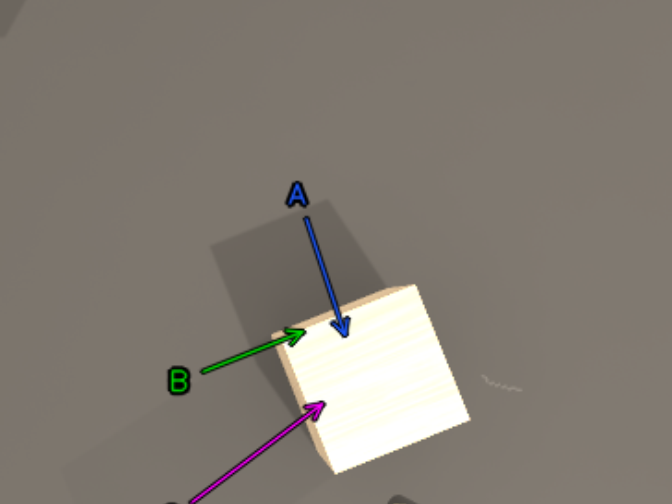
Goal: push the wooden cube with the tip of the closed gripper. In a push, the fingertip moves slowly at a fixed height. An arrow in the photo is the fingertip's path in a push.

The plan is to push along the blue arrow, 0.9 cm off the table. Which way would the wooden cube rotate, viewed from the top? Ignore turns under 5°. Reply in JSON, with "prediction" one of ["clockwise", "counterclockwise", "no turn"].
{"prediction": "no turn"}
